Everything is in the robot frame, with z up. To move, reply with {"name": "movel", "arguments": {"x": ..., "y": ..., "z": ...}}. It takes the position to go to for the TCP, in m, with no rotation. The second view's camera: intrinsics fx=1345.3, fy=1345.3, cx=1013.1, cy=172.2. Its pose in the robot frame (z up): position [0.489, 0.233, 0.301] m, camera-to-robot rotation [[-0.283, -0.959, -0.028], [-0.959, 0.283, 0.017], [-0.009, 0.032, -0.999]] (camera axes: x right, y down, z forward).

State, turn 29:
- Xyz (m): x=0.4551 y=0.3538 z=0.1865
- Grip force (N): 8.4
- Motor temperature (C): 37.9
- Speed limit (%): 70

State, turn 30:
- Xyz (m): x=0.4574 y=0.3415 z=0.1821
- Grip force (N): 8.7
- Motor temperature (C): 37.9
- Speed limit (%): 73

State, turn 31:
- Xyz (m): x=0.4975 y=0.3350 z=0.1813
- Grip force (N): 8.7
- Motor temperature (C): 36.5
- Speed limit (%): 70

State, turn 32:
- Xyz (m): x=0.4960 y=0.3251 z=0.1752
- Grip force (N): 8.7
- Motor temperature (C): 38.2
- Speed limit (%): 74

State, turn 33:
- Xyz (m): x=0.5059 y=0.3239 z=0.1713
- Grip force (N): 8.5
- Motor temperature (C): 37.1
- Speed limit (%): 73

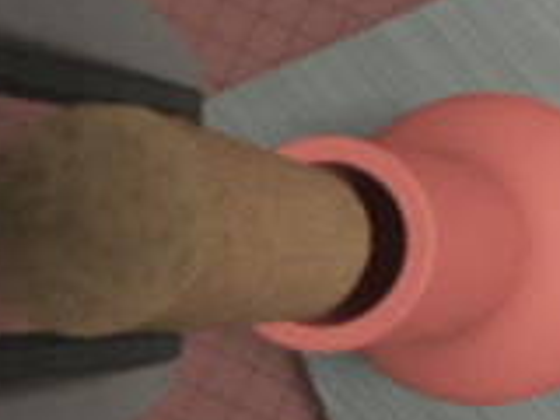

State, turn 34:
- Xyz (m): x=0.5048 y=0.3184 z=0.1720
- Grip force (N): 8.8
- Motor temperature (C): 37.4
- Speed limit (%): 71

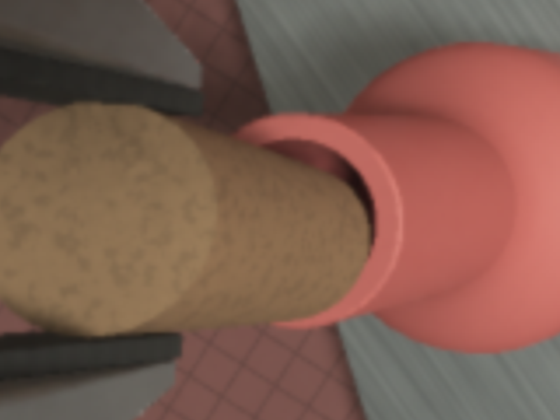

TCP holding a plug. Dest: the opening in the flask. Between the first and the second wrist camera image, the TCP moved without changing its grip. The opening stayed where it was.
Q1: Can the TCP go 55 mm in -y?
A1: {"name": "movel", "arguments": {"x": 0.5048, "y": 0.2634, "z": 0.1720}}
